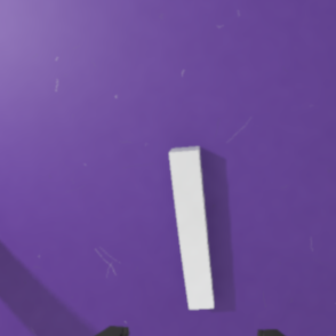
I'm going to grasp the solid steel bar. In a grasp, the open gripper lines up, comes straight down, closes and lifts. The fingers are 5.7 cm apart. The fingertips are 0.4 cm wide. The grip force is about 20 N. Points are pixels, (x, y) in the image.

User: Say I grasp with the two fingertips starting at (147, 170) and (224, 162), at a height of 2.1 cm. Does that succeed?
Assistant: No.
